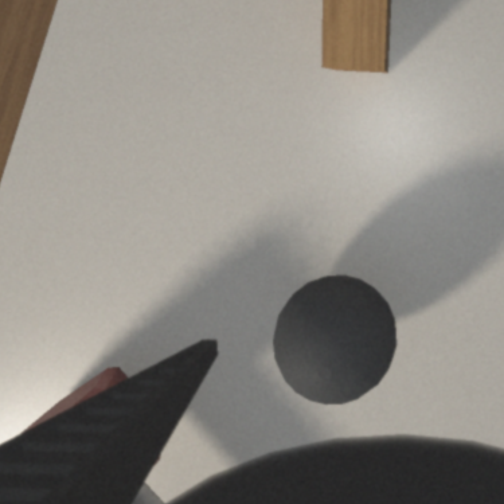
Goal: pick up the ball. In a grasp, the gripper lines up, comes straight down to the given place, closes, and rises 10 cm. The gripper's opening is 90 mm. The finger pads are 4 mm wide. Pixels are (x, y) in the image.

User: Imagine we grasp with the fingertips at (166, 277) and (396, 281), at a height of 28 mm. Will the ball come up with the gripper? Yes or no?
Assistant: No
